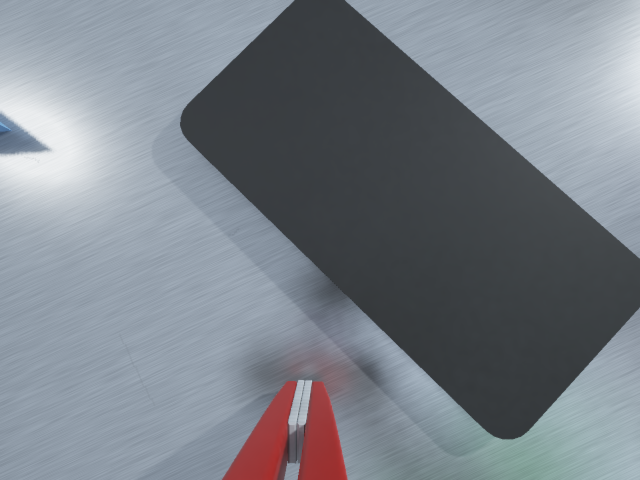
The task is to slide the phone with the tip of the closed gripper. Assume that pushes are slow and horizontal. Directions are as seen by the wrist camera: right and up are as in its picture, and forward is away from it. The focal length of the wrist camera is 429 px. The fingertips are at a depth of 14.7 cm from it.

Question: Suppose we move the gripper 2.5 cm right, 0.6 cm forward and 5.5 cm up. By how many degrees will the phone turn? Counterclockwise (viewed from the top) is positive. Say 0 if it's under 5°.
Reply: 0
